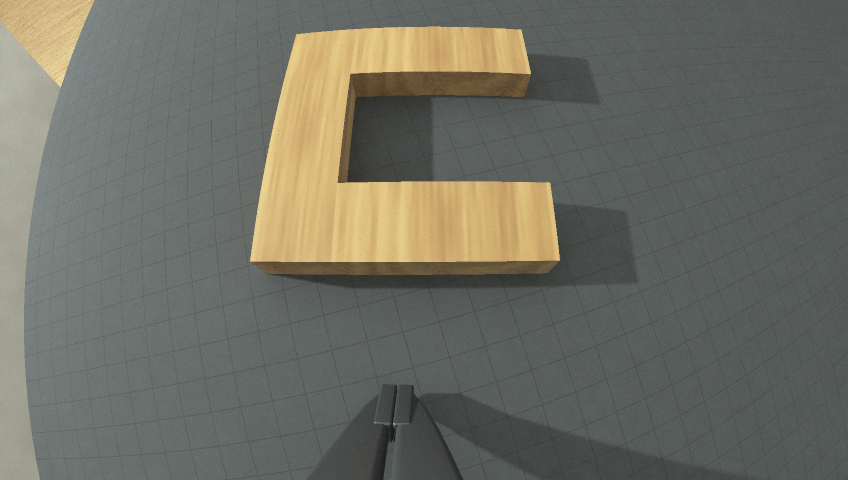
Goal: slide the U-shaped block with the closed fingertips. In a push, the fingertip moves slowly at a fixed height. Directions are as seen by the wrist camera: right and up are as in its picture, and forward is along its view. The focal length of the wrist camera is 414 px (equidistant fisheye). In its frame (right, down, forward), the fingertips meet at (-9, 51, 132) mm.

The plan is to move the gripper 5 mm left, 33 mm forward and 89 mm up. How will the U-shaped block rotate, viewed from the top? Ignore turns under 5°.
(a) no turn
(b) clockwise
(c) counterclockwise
a
